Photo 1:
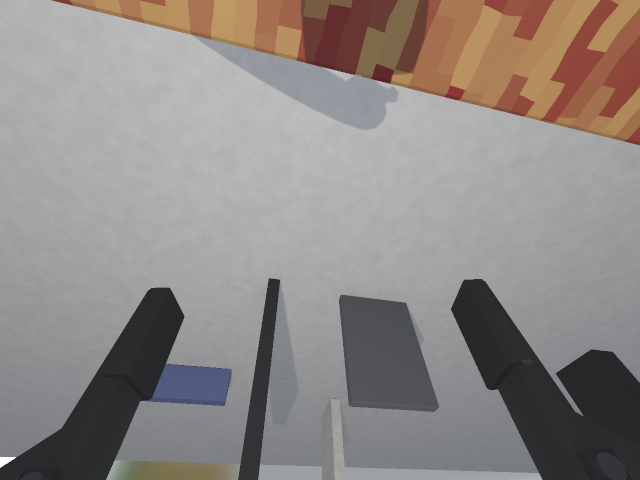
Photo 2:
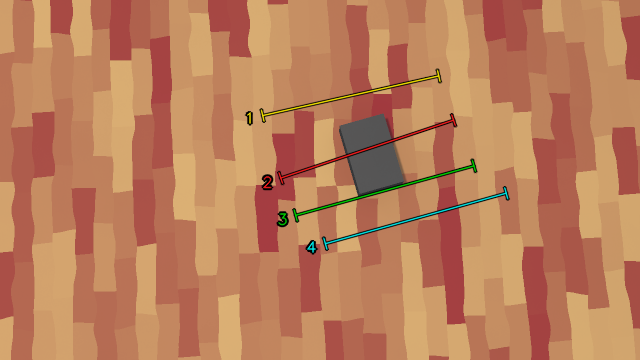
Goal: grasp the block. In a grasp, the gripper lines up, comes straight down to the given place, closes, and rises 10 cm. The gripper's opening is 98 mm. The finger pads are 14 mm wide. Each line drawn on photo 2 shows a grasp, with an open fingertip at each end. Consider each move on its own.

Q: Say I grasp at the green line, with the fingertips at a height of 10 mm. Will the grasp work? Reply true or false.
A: true

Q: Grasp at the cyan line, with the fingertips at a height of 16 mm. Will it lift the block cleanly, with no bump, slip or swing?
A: No

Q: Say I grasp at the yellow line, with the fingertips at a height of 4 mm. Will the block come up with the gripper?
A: No
